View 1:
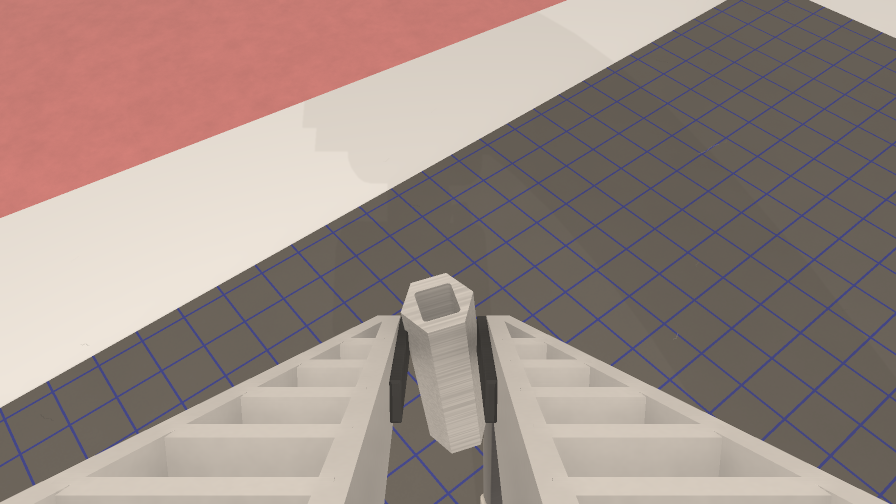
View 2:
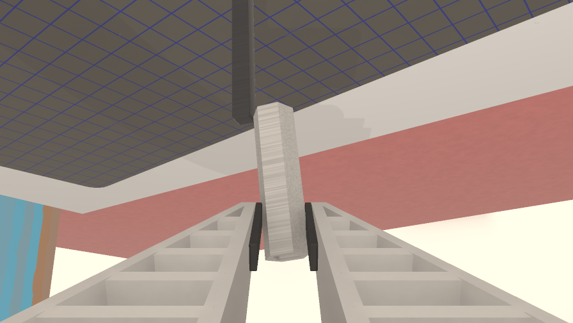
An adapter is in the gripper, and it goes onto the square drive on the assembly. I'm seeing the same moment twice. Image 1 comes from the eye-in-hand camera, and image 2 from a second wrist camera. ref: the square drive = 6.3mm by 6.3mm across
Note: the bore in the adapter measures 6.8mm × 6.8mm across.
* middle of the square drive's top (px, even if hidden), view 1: x=501, y=398
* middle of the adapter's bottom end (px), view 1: x=458, y=426
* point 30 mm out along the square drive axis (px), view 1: x=503, y=320
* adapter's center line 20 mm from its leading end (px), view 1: x=450, y=380
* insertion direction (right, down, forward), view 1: [0.04, 0.66, 0.75]
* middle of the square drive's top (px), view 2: x=244, y=120
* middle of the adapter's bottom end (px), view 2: x=272, y=111
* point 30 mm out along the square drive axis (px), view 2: x=245, y=208
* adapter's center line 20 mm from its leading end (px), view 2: x=278, y=170
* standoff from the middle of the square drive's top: 0.8 mm
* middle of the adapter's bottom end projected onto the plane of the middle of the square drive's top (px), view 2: x=272, y=109
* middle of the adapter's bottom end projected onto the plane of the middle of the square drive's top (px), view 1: x=458, y=428

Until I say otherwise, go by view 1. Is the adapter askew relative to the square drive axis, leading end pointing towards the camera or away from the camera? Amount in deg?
away, 1°

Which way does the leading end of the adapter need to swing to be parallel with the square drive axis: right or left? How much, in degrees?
left, 3°

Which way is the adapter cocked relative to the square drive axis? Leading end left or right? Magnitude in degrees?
right, 3°

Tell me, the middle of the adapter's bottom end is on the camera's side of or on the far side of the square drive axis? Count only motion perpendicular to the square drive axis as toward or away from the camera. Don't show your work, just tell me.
camera's side

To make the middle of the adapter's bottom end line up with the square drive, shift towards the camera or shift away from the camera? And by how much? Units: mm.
away, 7.5 mm

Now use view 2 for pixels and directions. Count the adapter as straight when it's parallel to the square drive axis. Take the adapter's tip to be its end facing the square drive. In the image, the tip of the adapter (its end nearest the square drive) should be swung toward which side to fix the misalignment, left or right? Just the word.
right
